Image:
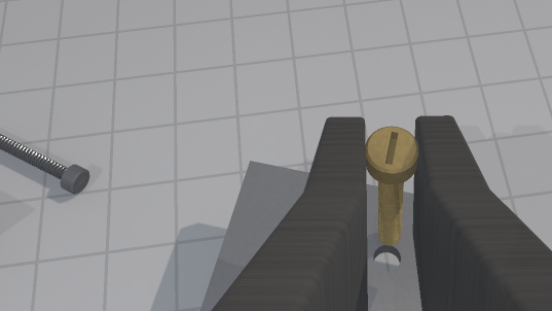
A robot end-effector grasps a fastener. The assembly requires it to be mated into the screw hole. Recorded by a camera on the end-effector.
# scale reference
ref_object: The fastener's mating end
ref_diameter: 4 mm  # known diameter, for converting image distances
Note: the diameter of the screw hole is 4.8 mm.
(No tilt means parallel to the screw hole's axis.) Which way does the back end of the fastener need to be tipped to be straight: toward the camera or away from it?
The back end needs to be tipped toward the camera.

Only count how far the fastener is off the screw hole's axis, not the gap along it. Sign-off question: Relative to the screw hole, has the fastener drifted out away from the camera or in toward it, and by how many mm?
Out away from the camera, 3.5 mm
